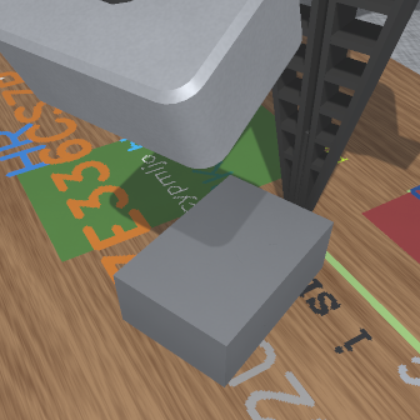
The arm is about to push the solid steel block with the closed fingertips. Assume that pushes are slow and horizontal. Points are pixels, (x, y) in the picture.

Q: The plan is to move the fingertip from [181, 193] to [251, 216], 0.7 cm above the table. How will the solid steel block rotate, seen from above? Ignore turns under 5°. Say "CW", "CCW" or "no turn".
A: CW
